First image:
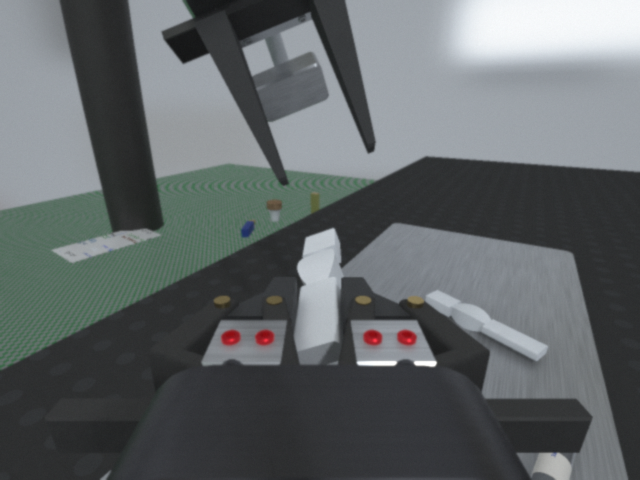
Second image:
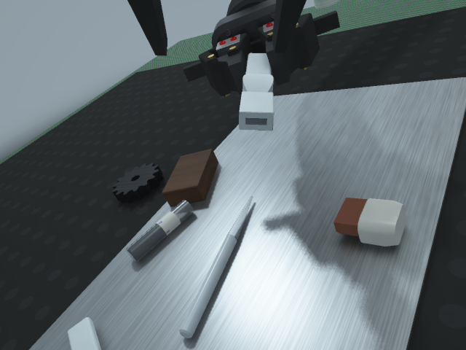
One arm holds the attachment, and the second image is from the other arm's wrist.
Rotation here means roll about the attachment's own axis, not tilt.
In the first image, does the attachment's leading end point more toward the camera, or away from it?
Away
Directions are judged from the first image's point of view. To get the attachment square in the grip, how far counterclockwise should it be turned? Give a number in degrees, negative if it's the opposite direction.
-21
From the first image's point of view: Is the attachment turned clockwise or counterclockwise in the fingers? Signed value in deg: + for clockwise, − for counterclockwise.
-21
